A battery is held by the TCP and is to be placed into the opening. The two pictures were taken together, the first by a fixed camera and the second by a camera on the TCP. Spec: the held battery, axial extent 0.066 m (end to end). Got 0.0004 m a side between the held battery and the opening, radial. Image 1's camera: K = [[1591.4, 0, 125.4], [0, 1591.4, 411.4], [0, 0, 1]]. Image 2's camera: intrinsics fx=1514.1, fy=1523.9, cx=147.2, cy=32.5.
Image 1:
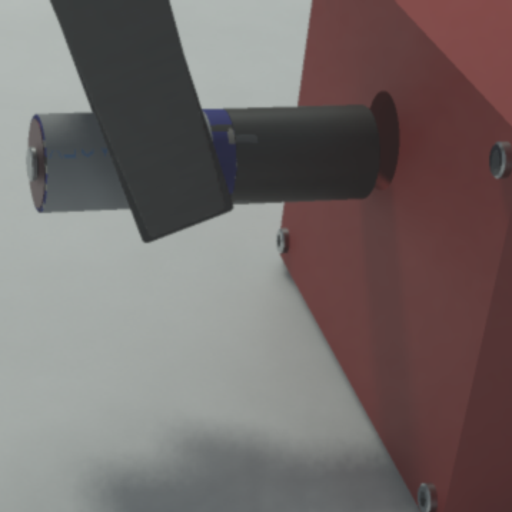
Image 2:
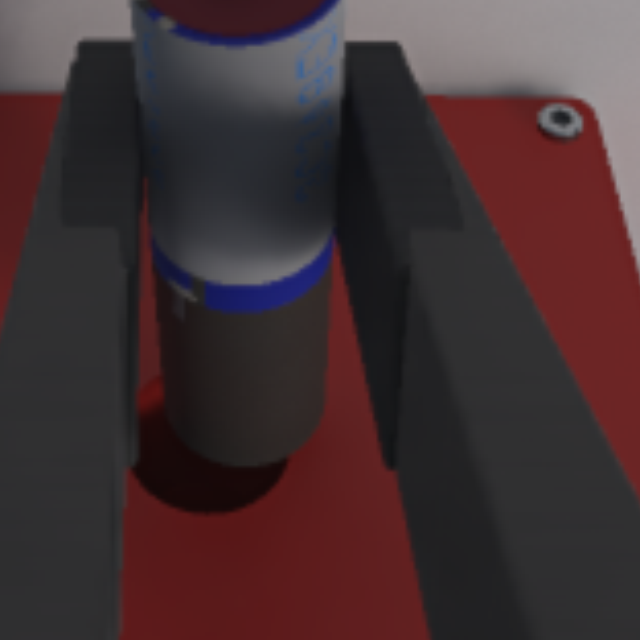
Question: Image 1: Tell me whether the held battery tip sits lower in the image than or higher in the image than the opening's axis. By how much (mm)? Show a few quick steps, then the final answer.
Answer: Tip at (363, 151), opening at (381, 141)
Gap along the axis ≈ 1.7 mm
Pushed straight in, it lands at (371, 151)
Its miss has a component of 10.7 px toward the bottom of the picture
Scale that way ≈ 5.24 px/mm
Offset = 10.7 / 5.24 = 2.0 mm
So: Lower, 2.0 mm
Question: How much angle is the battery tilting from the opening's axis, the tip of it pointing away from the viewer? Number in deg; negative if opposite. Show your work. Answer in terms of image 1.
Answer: Tip at (363, 151)
50 mm back along its center line: (114, 160)
If it were straight, that would be at (111, 154)
The difference has a component of 2.4 px toward the viewer
At about 0.98 px/mm, that's 2.4 / 0.98 = 2.4 mm
Its tail end leans asin(2.4 / 50) = 3° that way, so its tip points away from the viewer
So: 3
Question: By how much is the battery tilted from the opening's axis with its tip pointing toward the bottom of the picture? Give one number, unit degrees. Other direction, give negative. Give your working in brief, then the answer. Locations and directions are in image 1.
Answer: Tip at (363, 151)
50 mm back along its center line: (114, 160)
If it were straight, that would be at (111, 154)
The difference has a component of 6.1 px toward the bottom of the picture
At about 5.37 px/mm, that's 6.1 / 5.37 = 1.1 mm
Its tail end leans asin(1.1 / 50) = 1° that way, so its tip points toward the top of the picture
So: -1
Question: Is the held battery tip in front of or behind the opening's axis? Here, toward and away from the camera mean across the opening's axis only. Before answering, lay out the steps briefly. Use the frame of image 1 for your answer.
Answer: Image 1: tip at (363, 151), opening at (381, 141)
Image 2: tip at (244, 394), opening at (206, 435)
Let g be the gap along the axis, d the offset away from image 1's camera, and s the offset downward in image 1
s ≈ 2.0 mm
In image 1 it looks 3.6 mm out along the axis: 0.94 g + 0.34 d = 3.6
In image 2 it looks 4.0 mm across the axis (right is positive): 0.88 d - 0.47 s = 4.0
Solving: g = 1.8 mm, d = 5.6 mm
So: Behind
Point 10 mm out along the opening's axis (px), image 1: (331, 141)
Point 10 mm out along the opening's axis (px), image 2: (209, 386)
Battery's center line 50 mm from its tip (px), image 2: (239, 89)
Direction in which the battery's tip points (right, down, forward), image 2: [0.05, 0.71, 0.70]
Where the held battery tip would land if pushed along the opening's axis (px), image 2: (243, 403)
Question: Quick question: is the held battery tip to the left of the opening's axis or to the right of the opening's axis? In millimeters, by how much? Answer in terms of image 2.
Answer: Right, 3.9 mm
